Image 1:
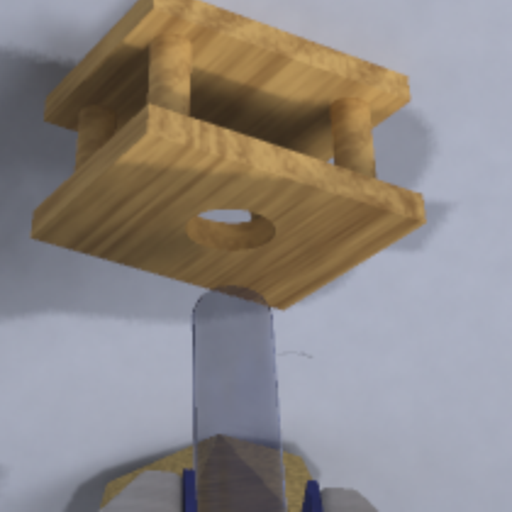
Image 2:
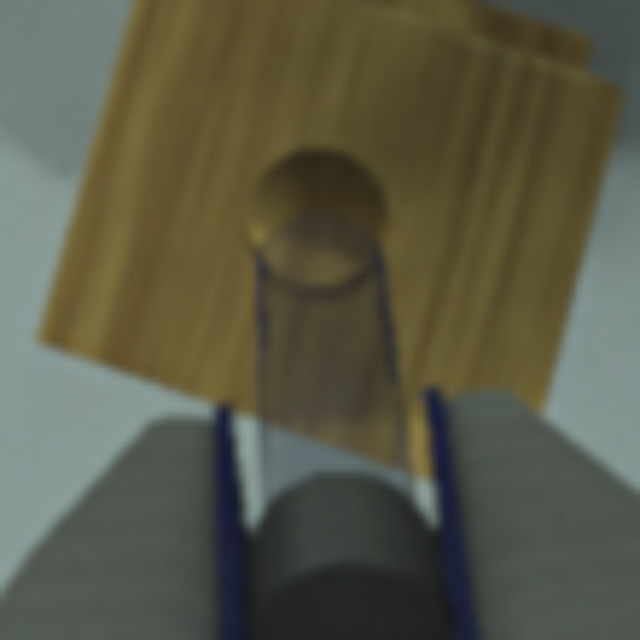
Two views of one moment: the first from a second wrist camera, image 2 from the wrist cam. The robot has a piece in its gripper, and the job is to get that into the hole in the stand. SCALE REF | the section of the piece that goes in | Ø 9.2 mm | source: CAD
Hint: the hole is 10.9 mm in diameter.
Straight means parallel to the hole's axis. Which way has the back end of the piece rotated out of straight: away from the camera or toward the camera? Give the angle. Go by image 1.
Toward the camera, 12.4°

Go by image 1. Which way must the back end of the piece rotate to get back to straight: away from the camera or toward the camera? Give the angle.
Away from the camera, 12.4°

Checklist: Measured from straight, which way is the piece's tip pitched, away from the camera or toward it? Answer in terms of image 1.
The tip is pitched 12.4° away from the camera.

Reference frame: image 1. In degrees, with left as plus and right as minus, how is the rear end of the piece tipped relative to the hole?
-1.7°
